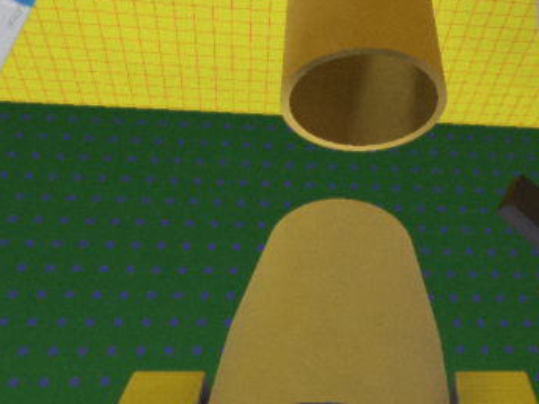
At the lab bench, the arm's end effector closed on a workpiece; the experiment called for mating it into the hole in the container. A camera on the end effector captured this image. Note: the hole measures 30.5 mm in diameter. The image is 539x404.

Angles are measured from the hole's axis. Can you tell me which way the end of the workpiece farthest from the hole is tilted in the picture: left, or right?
Left
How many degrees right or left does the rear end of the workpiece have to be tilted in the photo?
3° right.
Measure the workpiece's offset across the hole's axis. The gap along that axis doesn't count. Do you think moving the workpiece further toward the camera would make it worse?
Yes
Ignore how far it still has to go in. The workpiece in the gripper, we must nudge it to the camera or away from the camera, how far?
Away from the camera, 3 mm.
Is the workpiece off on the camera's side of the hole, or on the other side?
the camera's side
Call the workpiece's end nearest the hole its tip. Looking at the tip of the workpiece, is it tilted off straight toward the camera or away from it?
Away
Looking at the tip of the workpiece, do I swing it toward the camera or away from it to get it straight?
Toward
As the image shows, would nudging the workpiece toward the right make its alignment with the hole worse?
No
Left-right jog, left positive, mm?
-5 mm
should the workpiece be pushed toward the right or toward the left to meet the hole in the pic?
toward the right
